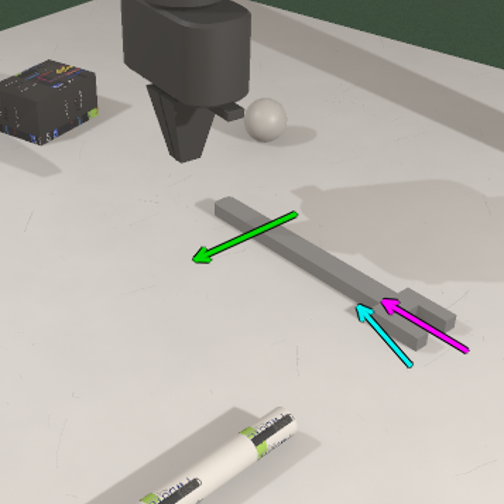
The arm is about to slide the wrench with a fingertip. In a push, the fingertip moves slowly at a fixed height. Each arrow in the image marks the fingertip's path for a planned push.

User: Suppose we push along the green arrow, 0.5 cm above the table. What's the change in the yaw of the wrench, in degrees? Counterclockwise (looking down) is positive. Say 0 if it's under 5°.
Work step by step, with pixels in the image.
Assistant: The push goes from [294, 214] to [196, 259].
In the image, it goes mostly left.
The center of mass is at [327, 268].
The push's line passes above the center of mass.
Pushing left, above the center of mass, turns it counterclockwise.
Answer: 36
